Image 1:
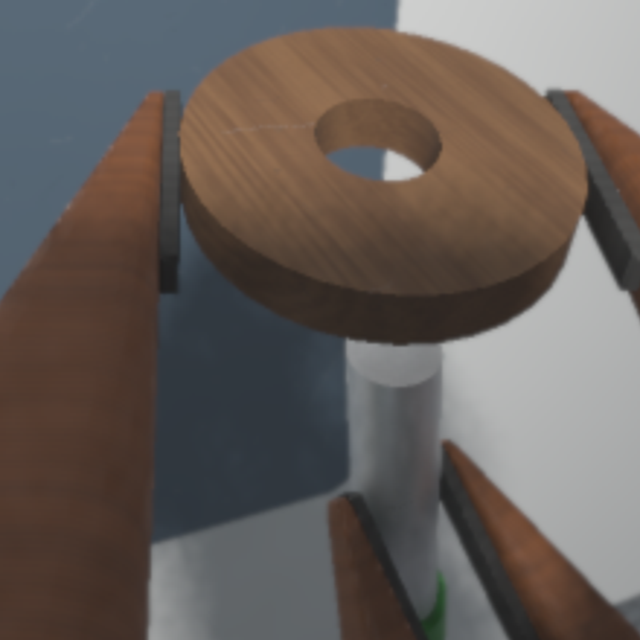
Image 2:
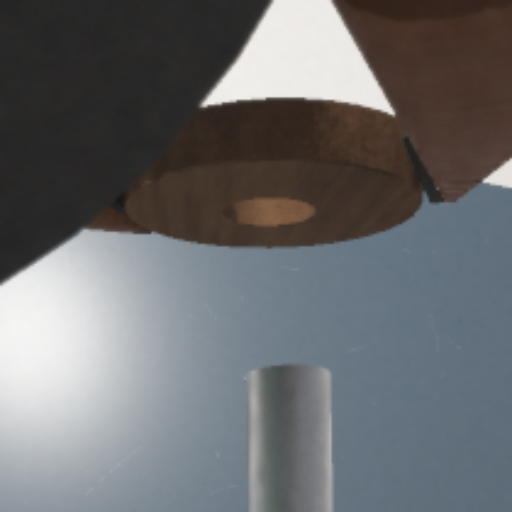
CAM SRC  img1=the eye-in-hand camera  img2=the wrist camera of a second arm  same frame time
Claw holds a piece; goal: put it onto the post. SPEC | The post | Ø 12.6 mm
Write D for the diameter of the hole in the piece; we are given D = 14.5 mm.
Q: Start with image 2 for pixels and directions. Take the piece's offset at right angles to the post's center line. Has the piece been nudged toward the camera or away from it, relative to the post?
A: Away from it
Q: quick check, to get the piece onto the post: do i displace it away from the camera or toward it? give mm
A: toward the camera, 1 mm
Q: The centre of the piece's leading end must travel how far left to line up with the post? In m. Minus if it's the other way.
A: -0.002
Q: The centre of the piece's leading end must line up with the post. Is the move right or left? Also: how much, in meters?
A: Right, 0.002 m
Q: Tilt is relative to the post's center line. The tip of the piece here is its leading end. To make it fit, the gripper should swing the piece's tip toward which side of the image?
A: Right
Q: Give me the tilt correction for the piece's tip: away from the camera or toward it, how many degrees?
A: Toward the camera, 9°
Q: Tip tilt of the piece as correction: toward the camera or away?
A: As correction, the tip should be tilted 9° toward the camera.
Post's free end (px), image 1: (393, 348)
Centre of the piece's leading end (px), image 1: (370, 186)
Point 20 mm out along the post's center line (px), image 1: (392, 228)
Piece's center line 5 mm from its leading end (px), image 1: (375, 155)
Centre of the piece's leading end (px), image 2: (268, 212)
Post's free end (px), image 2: (287, 375)
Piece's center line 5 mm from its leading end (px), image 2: (269, 180)
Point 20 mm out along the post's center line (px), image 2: (285, 248)
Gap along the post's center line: 0.026 m
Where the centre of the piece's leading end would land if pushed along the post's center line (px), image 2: (271, 377)
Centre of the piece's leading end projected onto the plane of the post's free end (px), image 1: (373, 349)
